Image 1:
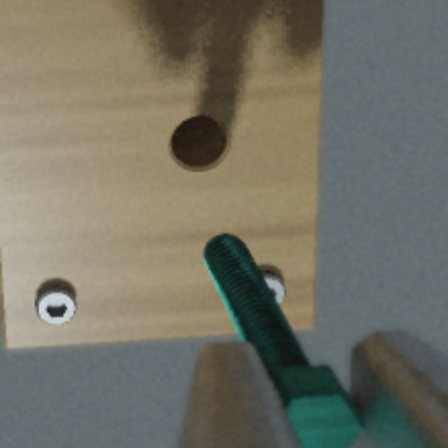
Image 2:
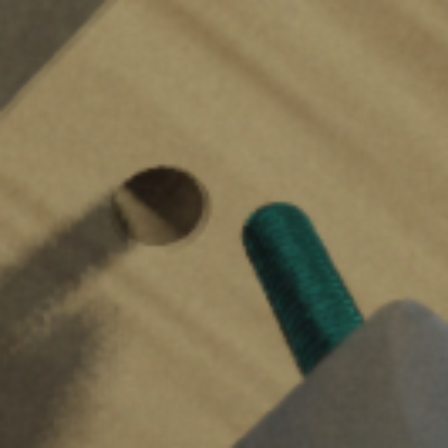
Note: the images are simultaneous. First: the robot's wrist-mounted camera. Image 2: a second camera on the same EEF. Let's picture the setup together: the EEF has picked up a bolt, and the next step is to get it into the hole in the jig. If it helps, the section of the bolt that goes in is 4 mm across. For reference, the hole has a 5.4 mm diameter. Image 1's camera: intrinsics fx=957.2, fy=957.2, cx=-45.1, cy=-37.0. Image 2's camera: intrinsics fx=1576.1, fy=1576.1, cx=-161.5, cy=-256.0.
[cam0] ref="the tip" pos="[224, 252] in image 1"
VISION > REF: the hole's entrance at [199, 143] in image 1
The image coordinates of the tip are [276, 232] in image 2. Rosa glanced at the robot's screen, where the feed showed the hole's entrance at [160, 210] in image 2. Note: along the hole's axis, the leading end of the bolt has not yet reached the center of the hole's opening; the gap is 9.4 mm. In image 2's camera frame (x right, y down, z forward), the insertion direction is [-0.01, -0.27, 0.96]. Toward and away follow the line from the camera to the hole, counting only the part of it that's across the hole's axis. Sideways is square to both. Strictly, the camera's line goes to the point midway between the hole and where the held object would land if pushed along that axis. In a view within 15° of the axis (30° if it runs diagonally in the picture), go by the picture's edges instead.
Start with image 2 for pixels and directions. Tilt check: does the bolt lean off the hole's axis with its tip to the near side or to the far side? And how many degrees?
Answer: 0°

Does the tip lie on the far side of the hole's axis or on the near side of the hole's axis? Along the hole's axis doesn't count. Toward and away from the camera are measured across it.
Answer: near side

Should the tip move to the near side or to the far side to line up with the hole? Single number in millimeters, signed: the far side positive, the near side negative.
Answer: 2

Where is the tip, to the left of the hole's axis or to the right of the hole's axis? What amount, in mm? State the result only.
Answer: right, 6 mm
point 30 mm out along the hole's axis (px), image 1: [314, 344]
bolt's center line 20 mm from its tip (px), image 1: [306, 413]
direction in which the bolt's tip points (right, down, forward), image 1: [-0.01, -0.26, 0.96]
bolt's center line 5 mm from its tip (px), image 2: [303, 287]
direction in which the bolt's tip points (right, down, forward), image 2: [-0.01, -0.26, 0.96]
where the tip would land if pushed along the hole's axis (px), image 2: [231, 143]
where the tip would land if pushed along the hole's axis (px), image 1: [197, 199]
